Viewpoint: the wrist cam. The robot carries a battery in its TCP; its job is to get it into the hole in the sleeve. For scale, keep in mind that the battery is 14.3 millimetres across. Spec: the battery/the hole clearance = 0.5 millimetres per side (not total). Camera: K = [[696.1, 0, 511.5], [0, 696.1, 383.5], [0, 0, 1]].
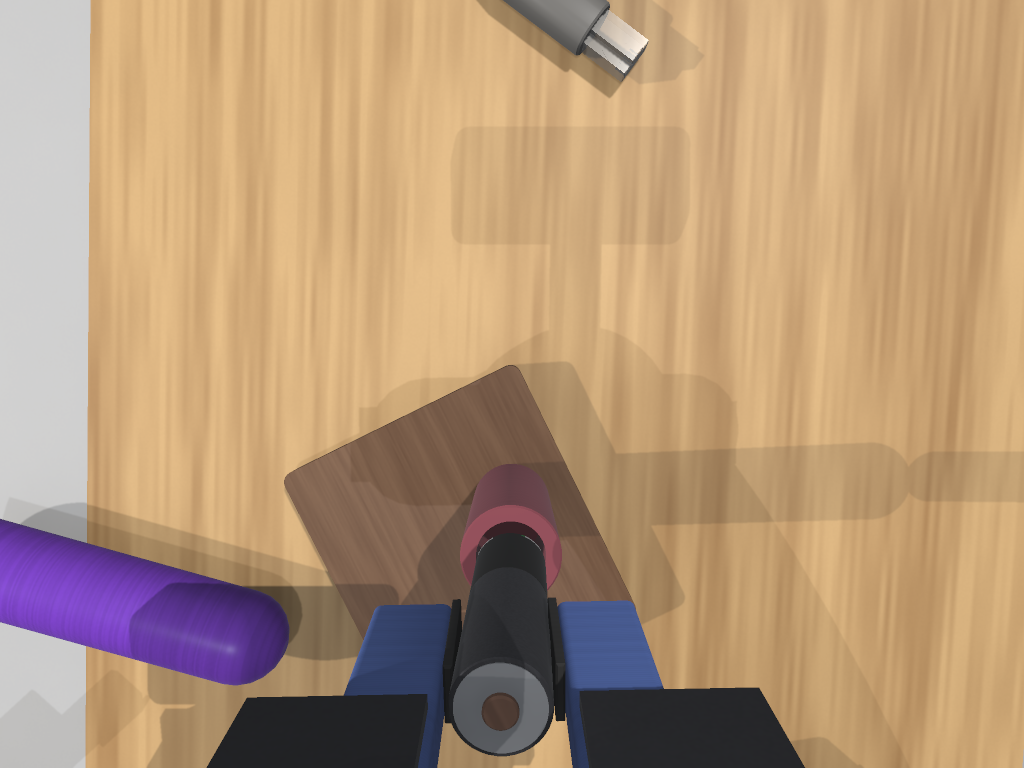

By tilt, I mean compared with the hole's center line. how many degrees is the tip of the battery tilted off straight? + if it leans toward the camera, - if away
+4°
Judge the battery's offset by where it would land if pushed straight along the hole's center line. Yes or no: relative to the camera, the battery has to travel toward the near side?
No
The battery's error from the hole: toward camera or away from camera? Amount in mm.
Toward camera, 1 mm.
